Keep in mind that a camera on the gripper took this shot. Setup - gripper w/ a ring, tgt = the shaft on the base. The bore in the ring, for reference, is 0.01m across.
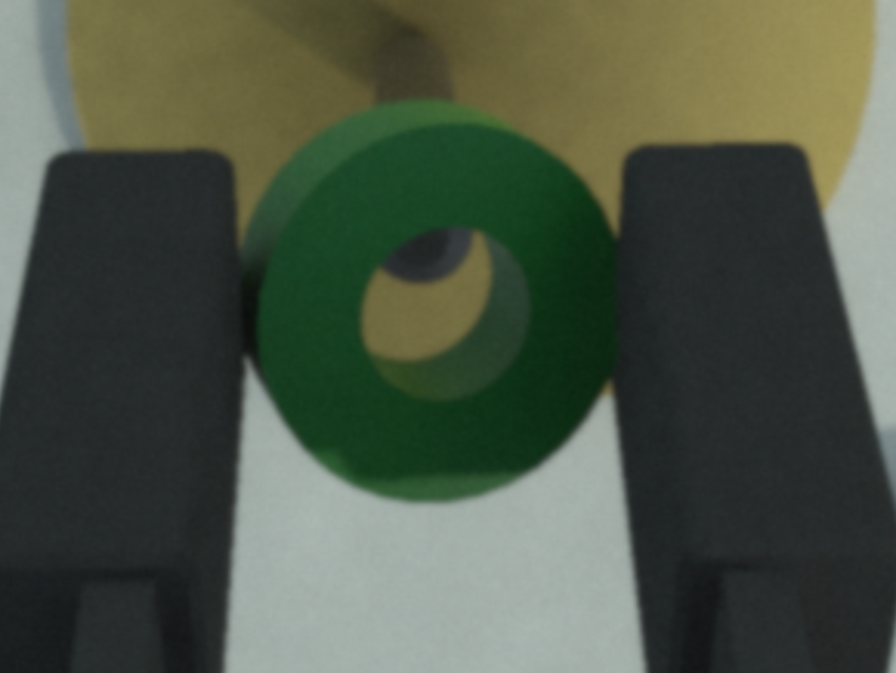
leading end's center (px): (412, 278)
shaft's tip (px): (420, 238)
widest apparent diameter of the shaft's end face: 57 px
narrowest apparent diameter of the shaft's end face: 56 px
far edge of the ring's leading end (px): (420, 455)
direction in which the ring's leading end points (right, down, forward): [-0.27, -0.02, 0.96]
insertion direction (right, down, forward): [-0.03, -0.06, 1.00]
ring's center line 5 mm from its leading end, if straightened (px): (413, 303)
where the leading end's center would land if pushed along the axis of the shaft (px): (410, 220)
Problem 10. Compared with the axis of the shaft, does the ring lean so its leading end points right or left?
left
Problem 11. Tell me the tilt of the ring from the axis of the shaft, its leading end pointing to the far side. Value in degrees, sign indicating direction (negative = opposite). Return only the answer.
1
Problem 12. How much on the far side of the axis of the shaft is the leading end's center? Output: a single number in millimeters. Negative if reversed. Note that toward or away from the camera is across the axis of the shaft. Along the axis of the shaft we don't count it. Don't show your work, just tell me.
-1.3
